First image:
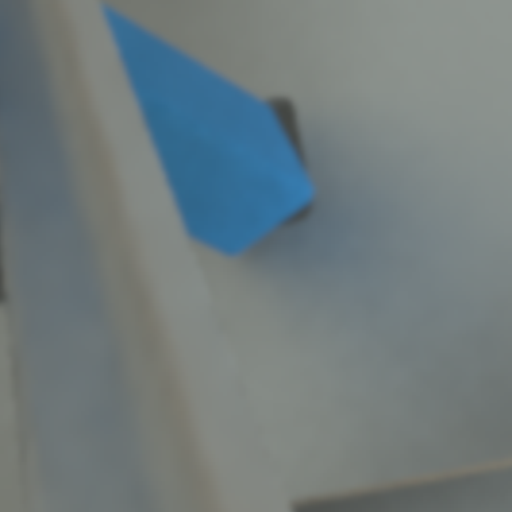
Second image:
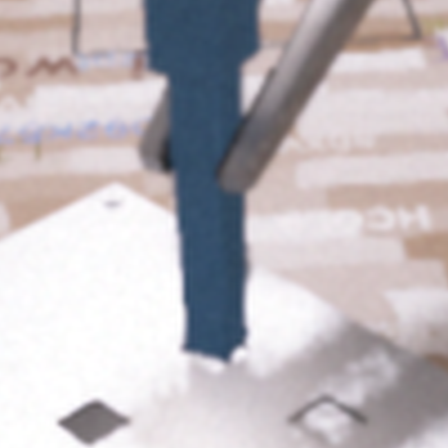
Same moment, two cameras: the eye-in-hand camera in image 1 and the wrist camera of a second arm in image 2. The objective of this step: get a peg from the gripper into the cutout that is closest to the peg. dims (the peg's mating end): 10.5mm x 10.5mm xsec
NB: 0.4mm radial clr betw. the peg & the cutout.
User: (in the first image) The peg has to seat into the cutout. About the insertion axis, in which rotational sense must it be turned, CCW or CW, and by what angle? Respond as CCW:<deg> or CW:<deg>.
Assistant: CW:19.4
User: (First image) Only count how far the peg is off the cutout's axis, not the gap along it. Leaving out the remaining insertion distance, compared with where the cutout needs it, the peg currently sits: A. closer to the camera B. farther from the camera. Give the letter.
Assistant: A
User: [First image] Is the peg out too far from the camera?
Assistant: No
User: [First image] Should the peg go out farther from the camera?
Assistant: Yes
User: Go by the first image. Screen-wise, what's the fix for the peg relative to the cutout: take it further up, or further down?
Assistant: Take it further up on the screen.
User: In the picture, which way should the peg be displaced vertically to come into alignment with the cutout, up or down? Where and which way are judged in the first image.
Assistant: Up
